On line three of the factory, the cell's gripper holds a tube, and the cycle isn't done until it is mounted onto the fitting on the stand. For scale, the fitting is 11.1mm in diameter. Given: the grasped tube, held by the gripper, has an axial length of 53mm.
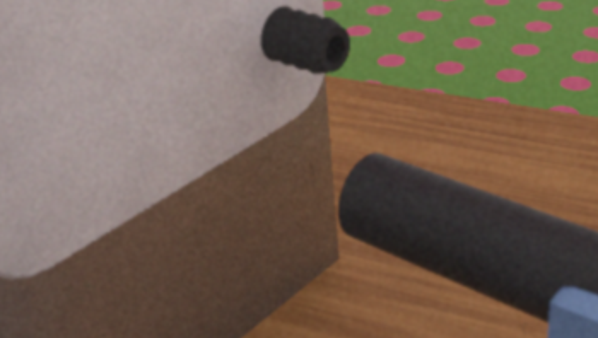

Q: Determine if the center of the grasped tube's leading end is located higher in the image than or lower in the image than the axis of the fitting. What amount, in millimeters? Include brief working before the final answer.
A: Leading end at (364, 194), fitting at (335, 49)
Gap along the axis ≈ 15.3 mm
Pushed straight on, it lands at (298, 168)
Its miss has a component of 124.2 px toward the bottom of the picture
Scale that way ≈ 5.49 px/mm
Offset = 124.2 / 5.49 = 22.6 mm
=> lower, 22.6 mm

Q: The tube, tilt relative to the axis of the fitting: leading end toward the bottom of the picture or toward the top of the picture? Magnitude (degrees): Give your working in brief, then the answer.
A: Leading end at (364, 194)
30 mm back along its center line: (518, 255)
If it were straight, that would be at (518, 255)
The difference has a component of 0.0 px toward the bottom of the picture
At about 6.64 px/mm, that's 0.0 / 6.64 = 0.0 mm
Its tail end leans asin(0.0 / 30) = 0° that way
=> 0 degrees

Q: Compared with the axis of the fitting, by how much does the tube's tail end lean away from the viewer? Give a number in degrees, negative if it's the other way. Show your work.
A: Leading end at (364, 194)
30 mm back along its center line: (518, 255)
If it were straight, that would be at (518, 255)
The difference has a component of 0.0 px away from the viewer
At about 2.66 px/mm, that's 0.0 / 2.66 = 0.0 mm
Its tail end leans asin(0.0 / 30) = 0° that way
=> 0

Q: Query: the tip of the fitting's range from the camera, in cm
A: 17.4 cm

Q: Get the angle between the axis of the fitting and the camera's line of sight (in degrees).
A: 53 degrees

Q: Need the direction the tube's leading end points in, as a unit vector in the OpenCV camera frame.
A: [-0.78, -0.18, 0.60]
